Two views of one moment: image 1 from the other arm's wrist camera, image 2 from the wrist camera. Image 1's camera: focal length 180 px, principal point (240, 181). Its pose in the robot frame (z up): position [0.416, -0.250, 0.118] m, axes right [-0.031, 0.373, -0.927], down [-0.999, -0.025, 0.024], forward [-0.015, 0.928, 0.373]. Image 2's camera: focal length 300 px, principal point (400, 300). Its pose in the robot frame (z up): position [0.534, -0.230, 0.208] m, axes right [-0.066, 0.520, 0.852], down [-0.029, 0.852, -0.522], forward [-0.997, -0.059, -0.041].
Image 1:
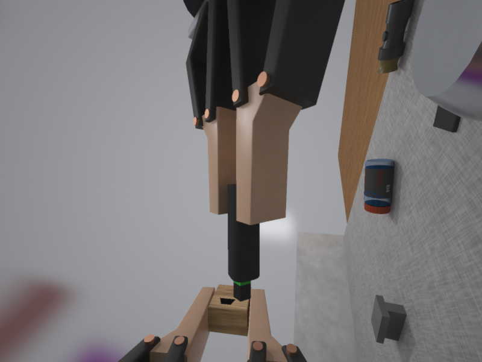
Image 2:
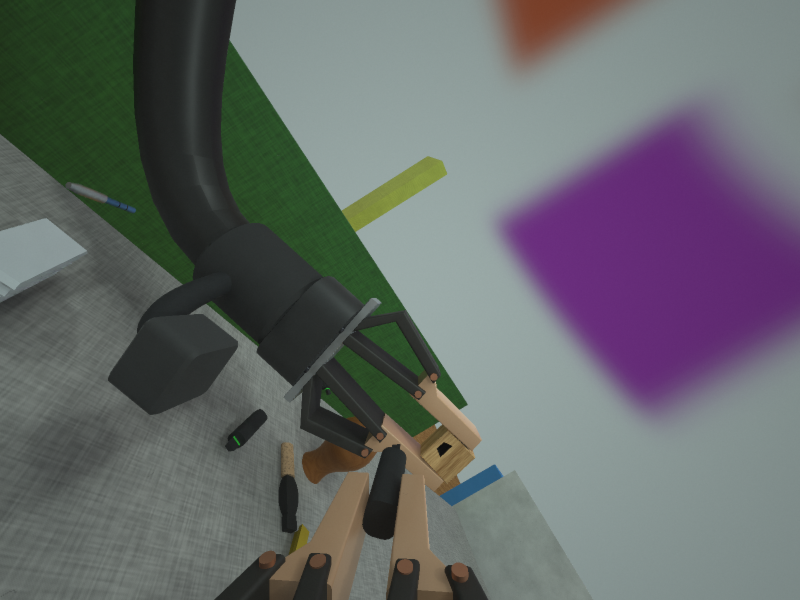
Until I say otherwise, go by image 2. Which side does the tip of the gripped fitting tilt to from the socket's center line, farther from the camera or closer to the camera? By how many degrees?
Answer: Closer, 1 deg
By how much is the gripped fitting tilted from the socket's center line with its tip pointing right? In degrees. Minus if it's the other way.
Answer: 0
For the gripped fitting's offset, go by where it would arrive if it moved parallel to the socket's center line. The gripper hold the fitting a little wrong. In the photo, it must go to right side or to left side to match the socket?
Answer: Right side
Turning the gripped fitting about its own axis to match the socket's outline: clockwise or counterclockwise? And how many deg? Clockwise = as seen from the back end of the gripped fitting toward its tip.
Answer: Clockwise, 33 deg
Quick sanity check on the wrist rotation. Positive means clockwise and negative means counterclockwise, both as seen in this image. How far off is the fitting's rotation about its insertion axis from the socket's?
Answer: -33°
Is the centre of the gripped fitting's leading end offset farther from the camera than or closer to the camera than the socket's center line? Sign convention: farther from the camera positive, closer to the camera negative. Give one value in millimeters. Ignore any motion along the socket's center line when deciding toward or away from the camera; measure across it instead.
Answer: -7.3
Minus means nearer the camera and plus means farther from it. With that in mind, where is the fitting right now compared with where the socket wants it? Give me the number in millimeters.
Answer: -7.3 mm
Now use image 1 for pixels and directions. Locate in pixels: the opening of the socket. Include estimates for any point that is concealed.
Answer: (226, 301)
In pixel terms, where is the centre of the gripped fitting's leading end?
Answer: (243, 297)
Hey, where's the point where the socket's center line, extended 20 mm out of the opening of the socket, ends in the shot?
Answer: (226, 271)
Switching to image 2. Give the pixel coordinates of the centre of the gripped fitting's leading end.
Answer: (395, 450)
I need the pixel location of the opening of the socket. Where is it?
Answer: (443, 448)
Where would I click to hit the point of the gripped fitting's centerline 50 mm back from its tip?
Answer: (383, 508)
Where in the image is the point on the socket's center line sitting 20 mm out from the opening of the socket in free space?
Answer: (445, 464)
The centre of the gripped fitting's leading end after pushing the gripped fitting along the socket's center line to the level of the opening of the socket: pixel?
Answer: (398, 434)
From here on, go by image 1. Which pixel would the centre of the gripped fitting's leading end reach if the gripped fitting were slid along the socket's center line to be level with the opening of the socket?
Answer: (244, 339)
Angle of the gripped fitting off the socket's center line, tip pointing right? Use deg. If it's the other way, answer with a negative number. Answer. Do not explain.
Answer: -1
